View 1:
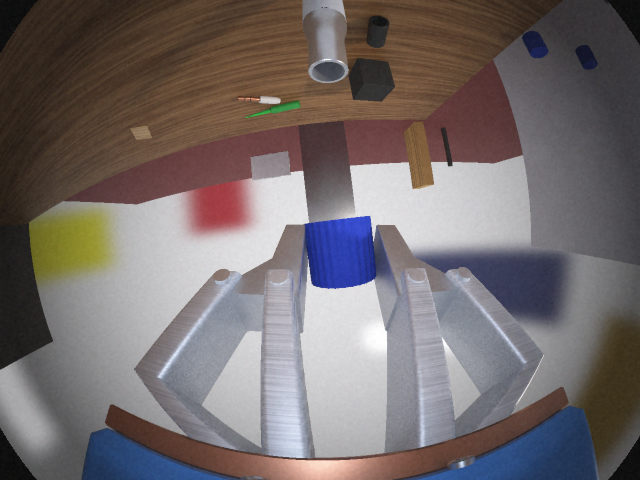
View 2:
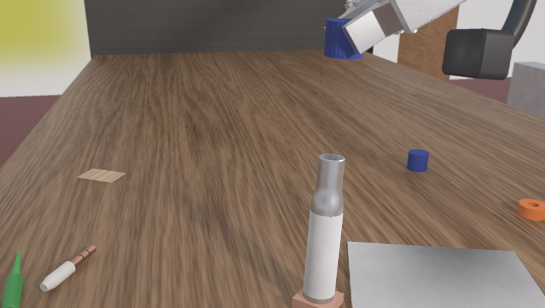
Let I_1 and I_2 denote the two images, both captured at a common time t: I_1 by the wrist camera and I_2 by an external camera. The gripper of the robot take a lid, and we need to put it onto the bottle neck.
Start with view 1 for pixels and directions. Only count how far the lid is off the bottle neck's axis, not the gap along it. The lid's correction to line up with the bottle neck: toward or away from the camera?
Away
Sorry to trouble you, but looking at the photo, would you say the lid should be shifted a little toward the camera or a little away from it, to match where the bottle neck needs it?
away
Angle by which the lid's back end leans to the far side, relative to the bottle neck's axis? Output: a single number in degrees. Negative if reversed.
+3.5
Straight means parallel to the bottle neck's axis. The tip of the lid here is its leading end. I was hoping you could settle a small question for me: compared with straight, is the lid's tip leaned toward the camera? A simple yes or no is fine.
Yes
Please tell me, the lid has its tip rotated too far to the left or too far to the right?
Too far to the left.
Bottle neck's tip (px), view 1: (328, 72)
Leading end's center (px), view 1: (337, 219)
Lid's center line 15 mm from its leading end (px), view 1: (342, 261)
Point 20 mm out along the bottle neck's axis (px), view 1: (330, 108)
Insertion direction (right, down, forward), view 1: [-0.04, -1.00, -0.02]
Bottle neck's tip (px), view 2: (331, 157)
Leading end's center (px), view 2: (343, 56)
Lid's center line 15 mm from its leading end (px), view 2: (345, 31)
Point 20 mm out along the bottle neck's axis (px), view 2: (334, 127)
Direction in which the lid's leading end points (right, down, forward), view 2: [-0.03, 0.94, 0.35]
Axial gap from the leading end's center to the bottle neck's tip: 65.2 mm
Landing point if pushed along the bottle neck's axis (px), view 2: (333, 157)
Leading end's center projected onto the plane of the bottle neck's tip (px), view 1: (328, 70)
